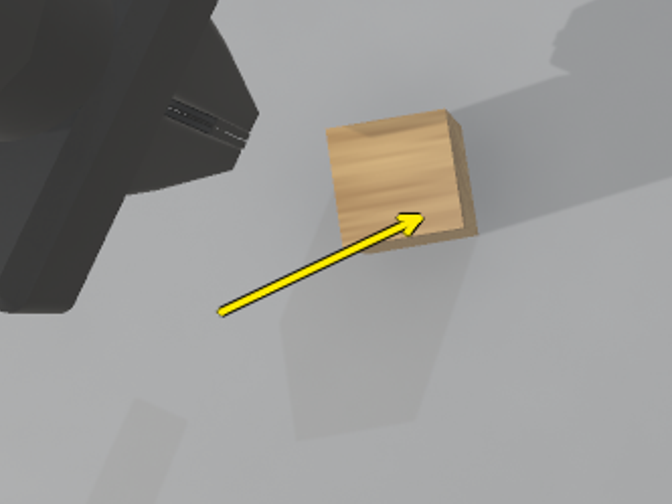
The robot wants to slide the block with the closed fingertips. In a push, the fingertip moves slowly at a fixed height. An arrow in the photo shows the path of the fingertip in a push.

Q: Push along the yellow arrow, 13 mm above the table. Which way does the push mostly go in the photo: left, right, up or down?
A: right

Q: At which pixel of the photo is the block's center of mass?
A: (404, 184)

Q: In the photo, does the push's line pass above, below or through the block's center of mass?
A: Below it

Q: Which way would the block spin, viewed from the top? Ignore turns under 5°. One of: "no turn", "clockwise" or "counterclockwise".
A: counterclockwise
